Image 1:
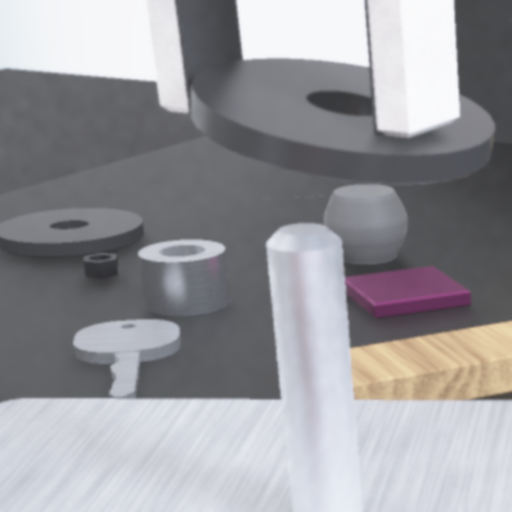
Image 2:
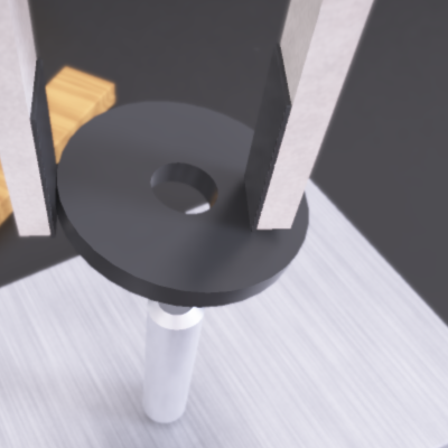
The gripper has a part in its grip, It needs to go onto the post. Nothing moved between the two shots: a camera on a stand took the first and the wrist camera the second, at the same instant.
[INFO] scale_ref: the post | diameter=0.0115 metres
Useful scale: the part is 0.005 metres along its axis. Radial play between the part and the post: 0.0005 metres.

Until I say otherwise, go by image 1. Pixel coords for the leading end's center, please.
(344, 132)
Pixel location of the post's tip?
(302, 229)
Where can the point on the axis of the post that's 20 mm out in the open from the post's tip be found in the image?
(291, 97)
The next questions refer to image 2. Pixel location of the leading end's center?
(177, 205)
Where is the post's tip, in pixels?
(176, 299)
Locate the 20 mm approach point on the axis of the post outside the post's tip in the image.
(185, 230)
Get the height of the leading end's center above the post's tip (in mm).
12.8 mm
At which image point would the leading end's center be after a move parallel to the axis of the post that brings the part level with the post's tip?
(173, 250)
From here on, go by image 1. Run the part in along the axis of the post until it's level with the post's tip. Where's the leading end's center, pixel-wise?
(349, 211)
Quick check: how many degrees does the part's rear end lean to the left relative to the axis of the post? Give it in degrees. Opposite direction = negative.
-9
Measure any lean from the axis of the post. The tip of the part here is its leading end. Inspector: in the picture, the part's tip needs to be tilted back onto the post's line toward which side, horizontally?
Right
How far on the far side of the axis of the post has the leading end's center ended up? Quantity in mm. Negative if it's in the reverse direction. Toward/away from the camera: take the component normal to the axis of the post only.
10.1
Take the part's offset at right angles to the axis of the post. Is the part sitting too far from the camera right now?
Yes
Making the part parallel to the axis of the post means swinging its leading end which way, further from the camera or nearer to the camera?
nearer
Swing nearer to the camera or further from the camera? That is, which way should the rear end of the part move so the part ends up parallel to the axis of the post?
further
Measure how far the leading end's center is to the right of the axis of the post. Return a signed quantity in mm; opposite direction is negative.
7.5
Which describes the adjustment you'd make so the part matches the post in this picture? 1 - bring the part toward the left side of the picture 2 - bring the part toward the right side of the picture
1
